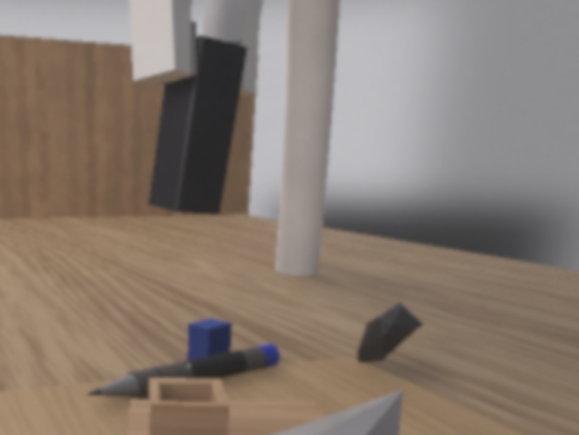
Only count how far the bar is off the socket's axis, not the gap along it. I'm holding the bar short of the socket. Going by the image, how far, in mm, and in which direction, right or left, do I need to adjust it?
4 mm, right
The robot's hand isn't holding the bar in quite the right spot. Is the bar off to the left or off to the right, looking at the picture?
It's off to the left.
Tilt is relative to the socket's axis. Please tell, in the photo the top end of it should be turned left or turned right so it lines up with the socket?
left
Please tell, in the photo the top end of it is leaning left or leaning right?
right
